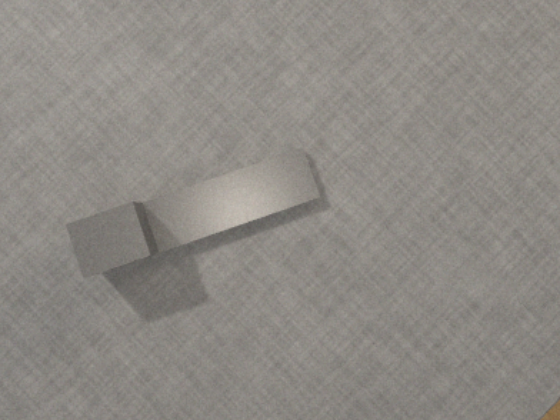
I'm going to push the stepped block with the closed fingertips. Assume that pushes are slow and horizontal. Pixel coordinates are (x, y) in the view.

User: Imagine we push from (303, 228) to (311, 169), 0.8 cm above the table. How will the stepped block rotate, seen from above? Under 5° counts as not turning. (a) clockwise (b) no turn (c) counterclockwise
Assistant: c

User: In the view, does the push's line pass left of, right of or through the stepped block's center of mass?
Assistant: Right of it

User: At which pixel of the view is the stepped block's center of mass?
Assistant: (160, 223)
